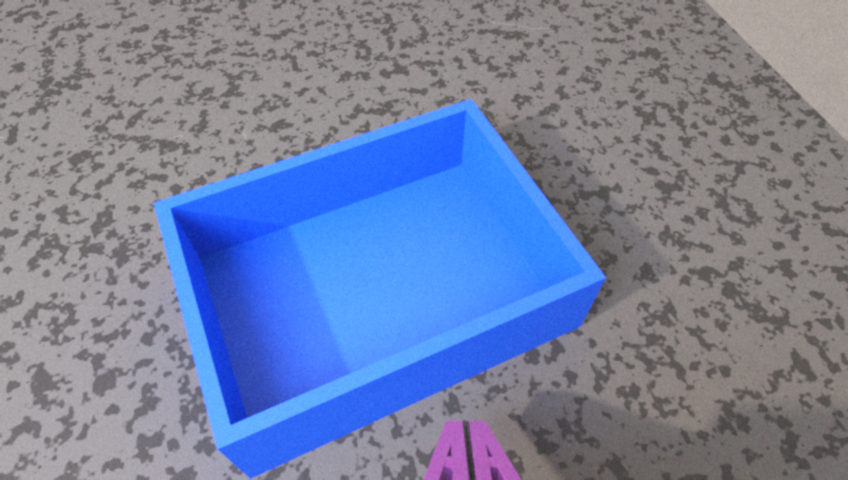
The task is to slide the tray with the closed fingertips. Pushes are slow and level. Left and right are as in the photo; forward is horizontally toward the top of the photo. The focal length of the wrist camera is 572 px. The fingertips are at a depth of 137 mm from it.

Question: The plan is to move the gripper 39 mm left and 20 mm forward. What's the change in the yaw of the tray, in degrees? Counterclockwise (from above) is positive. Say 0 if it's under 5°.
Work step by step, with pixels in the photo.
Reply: The push goes from (465, 435) to (310, 355).
In the photo, it goes mostly left.
The center of mass is at (374, 274). Projected to the push's height, it's at (371, 251).
The push's line passes below the center of mass.
Pushing left, below the center of mass, turns it clockwise.
Answer: -19
